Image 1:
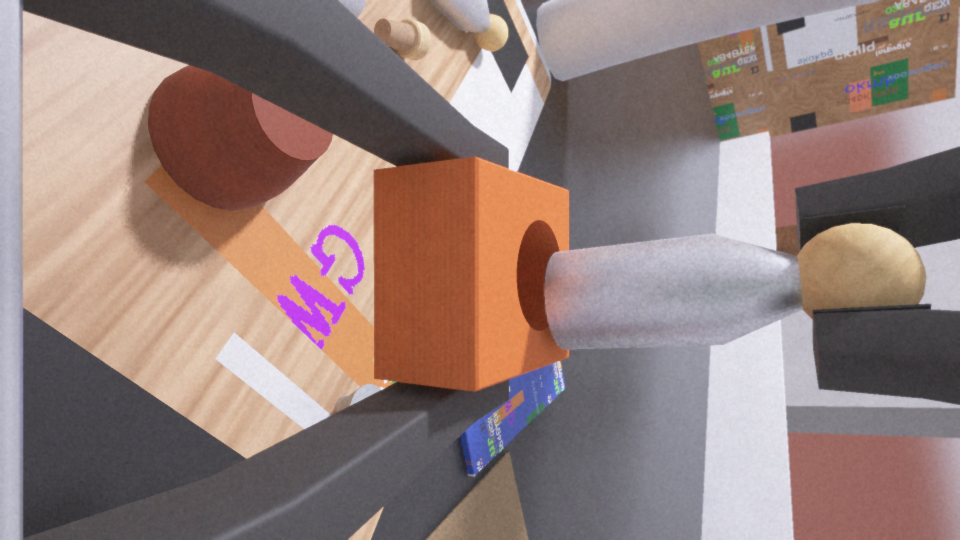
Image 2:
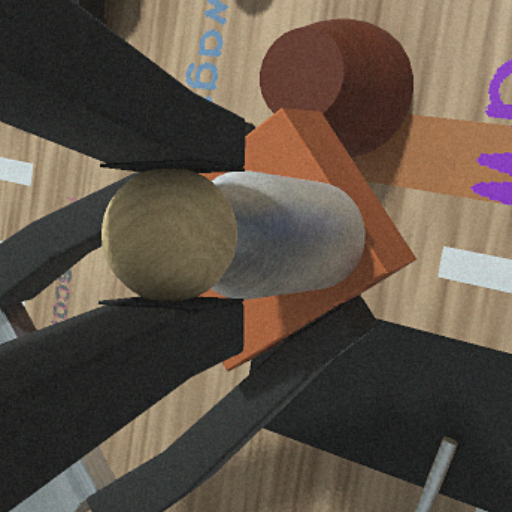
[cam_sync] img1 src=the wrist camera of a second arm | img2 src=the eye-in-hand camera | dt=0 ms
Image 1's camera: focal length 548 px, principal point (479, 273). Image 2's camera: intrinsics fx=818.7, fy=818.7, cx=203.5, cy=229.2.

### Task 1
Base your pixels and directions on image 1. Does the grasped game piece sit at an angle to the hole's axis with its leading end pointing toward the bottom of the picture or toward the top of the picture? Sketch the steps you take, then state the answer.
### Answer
Leading end at (561, 300)
50 mm back along its center line: (761, 285)
If it were straight, that would be at (761, 305)
The difference has a component of 19.6 px toward the top of the picture
At about 4.25 px/mm, that's 19.6 / 4.25 = 4.6 mm
Its rear end leans asin(4.6 / 50) = 5° that way, so its leading end points toward the bottom of the picture
Answer: down
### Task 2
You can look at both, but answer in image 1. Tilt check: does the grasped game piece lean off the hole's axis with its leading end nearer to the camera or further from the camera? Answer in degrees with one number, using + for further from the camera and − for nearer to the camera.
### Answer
-2
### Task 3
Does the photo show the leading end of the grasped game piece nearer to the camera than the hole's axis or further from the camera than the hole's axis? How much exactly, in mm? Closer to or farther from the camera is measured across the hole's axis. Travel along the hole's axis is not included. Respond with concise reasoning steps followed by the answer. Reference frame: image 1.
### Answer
Image 1: leading end at (561, 300), hole at (541, 275)
Image 2: leading end at (313, 235), hole at (271, 233)
Let g be the gap along the axis, d the offset away from image 1's camera, and s the offset downward in image 1
s ≈ 6.7 mm
In image 1 it looks 5.6 mm out along the axis: 0.91 g + 0.41 d - 0.01 s = 5.6
In image 2 it looks -10.5 mm out along the axis: 0.42 g - 0.86 d - 0.29 s = -10.5
Solving: g = 1.4 mm, d = 10.6 mm
Answer: further, 10.6 mm
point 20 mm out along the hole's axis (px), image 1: (615, 275)
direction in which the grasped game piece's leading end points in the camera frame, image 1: [-0.88, 0.09, 0.47]
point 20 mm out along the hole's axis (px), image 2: (237, 241)
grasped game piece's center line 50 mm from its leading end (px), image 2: (219, 234)
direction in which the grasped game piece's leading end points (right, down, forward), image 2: [0.50, 0.01, 0.87]
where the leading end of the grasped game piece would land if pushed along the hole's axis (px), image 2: (316, 235)
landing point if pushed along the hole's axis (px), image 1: (556, 300)
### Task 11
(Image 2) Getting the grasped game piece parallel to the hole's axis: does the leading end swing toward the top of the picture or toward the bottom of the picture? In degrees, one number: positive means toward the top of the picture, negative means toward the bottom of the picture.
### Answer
6
